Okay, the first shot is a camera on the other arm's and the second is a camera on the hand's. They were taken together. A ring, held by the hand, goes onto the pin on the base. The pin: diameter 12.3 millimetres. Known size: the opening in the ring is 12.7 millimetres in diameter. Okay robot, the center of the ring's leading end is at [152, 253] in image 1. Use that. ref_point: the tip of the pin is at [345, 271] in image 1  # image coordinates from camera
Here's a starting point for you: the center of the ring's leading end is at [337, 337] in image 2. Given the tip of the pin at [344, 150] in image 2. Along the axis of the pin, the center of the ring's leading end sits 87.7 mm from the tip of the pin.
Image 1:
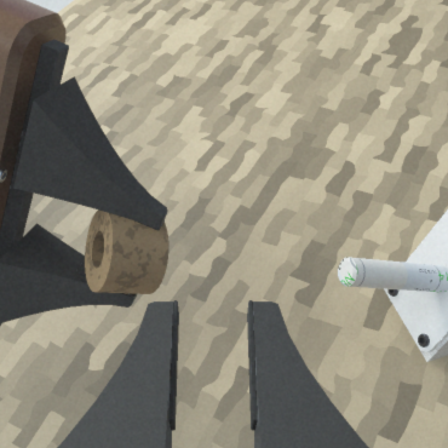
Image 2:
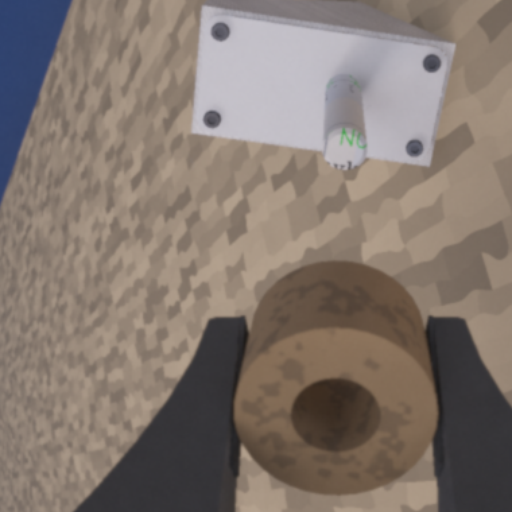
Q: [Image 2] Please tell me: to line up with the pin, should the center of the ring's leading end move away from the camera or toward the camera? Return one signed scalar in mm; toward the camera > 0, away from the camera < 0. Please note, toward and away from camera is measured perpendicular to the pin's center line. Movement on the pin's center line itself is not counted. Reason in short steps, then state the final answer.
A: Image 2: leading end at [337, 337], pin at [344, 150]
Image 1: leading end at [152, 253], pin at [345, 271]
Let g be the gap along the axis, d the offset away from image 2's camera, and s the offset to the right in image 2
s ≈ -2.1 mm
In image 2 it looks 30.7 mm out along the axis: 0.36 g + 0.93 d + 0.01 s = 30.7
In image 1 it looks 67.2 mm out along the axis: 0.78 g + 0.51 d + 0.37 s = 67.2
Solving: g = 87.8 mm, d = -0.9 mm
So: -0.9

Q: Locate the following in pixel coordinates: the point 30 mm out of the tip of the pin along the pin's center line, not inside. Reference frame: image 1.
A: [285, 267]

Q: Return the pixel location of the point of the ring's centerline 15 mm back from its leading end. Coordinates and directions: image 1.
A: [111, 250]

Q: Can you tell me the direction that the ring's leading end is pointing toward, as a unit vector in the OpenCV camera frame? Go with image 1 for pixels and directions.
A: [0.87, 0.12, 0.47]

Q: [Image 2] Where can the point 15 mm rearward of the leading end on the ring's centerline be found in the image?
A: [336, 393]

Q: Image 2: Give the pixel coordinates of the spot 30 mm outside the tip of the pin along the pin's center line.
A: [346, 196]

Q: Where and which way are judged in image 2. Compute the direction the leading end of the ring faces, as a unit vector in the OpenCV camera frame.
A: [0.01, -0.36, 0.93]

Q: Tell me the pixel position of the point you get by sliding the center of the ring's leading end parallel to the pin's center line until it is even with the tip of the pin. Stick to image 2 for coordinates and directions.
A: [337, 148]

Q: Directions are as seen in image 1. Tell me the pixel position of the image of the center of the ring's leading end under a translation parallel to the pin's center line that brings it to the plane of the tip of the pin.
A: [348, 268]

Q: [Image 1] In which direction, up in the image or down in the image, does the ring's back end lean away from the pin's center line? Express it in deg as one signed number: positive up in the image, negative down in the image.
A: 0

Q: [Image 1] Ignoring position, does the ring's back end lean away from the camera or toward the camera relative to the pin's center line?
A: Toward

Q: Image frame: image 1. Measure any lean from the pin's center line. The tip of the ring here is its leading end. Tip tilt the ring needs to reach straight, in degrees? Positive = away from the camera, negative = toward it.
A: -2°
